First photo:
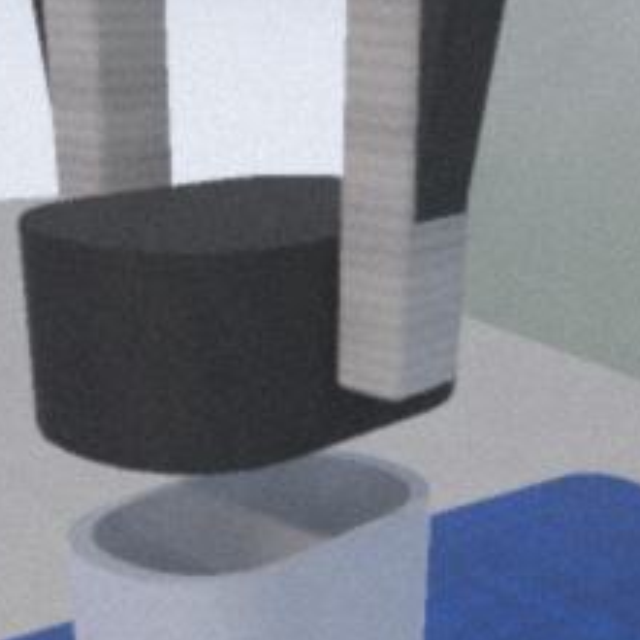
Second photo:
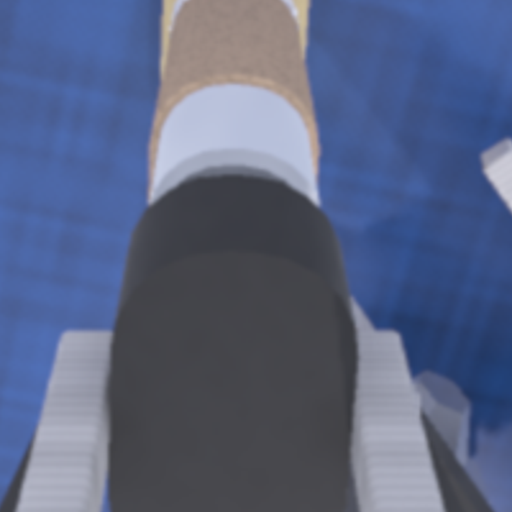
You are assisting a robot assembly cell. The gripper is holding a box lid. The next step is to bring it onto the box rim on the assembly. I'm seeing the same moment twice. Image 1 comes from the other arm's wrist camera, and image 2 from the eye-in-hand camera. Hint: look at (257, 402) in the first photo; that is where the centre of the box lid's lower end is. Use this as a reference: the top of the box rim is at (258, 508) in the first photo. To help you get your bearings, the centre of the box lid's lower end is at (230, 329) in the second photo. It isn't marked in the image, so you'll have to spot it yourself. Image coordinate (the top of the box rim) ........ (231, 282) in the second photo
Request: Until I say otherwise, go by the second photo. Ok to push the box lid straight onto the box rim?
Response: Yes. It's lined up and straight, so push it straight on.

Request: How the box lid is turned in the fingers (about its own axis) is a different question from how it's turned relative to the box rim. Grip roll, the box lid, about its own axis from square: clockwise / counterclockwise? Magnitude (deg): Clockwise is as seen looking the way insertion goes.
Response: 3 degrees clockwise

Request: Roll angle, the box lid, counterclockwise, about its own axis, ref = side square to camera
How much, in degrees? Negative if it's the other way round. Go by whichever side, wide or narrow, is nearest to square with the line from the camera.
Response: -3
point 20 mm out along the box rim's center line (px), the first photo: (255, 313)
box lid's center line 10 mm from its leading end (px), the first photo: (256, 300)
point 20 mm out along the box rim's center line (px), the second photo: (230, 373)
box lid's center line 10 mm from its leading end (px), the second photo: (230, 379)
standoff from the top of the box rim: 11.2 mm
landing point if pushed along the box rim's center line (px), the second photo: (231, 282)
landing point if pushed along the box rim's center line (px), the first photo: (258, 508)

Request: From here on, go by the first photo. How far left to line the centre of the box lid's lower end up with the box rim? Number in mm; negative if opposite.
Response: 0.0
